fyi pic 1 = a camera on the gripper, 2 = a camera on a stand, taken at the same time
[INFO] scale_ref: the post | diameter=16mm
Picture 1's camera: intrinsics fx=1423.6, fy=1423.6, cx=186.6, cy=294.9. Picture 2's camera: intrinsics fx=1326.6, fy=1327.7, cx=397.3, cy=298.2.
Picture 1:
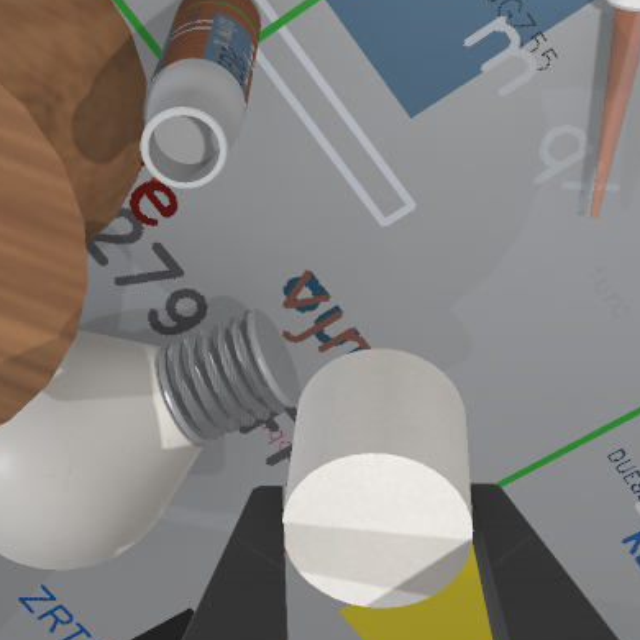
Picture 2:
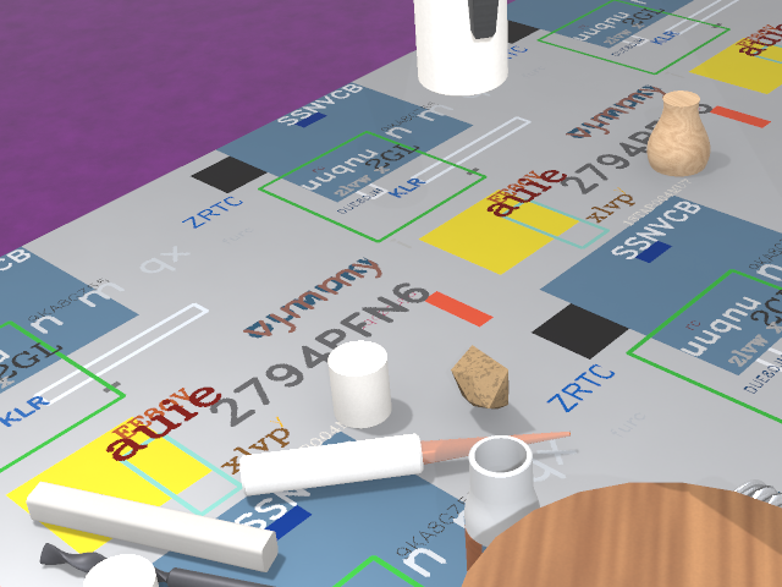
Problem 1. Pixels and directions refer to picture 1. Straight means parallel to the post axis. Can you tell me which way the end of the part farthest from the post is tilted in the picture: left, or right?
Left
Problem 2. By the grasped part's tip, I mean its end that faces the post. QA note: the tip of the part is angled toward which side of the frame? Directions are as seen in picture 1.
Right
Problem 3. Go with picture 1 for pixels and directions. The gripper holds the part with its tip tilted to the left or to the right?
The tip is tilted to the right.
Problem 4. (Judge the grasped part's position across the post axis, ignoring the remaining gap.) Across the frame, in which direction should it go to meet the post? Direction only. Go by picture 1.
left
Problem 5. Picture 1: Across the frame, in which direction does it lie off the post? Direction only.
right
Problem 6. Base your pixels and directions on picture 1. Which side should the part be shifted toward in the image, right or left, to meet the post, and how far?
Left, 33.5 mm
